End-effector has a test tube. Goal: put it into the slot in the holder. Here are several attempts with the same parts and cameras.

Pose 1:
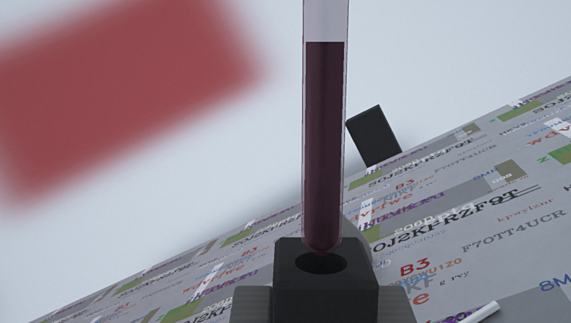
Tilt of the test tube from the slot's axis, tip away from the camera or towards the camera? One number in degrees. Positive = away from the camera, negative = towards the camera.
0
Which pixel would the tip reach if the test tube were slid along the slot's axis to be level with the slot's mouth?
(320, 262)
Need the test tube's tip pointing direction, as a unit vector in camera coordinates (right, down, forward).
[0.00, 0.97, 0.23]

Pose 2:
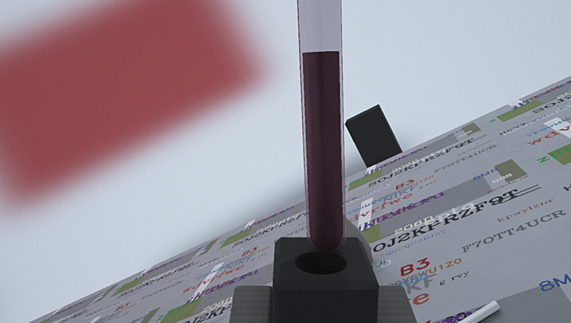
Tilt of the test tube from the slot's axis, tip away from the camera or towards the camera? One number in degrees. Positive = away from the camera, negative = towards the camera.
1
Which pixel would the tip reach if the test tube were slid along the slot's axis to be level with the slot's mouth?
(326, 253)
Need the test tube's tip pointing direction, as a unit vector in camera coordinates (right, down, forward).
[0.05, 0.97, 0.24]

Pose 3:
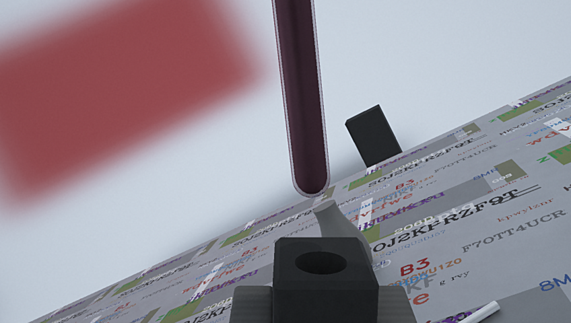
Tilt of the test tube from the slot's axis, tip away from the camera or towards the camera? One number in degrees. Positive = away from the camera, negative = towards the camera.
2
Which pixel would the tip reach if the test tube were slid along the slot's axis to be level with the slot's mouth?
(312, 243)
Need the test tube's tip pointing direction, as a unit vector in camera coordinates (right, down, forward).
[0.11, 0.96, 0.25]

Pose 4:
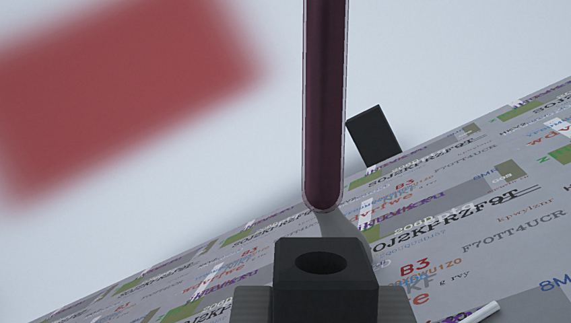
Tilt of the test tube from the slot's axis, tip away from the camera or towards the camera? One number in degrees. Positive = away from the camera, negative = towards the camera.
0
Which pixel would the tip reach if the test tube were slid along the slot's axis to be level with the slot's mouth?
(320, 262)
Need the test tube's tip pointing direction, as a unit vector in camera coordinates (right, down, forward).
[0.00, 0.97, 0.23]

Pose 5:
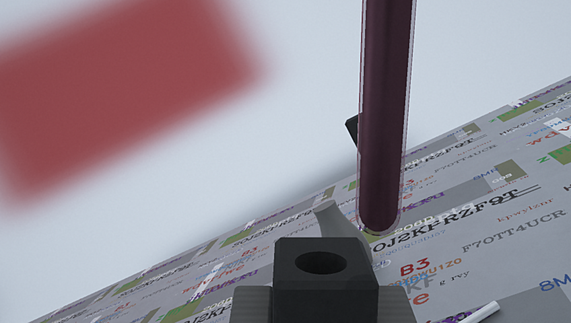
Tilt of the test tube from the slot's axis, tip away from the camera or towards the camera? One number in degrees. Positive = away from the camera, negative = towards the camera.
9
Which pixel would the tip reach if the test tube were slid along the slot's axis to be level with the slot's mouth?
(374, 277)
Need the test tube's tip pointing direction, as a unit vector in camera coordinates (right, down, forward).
[0.03, 0.93, 0.38]

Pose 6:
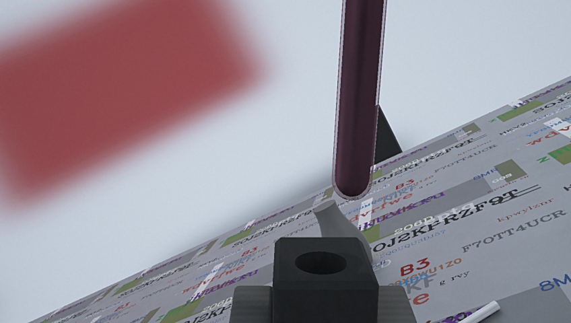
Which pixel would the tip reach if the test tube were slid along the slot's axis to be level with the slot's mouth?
(348, 254)
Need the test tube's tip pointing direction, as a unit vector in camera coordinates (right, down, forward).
[-0.04, 0.97, 0.24]
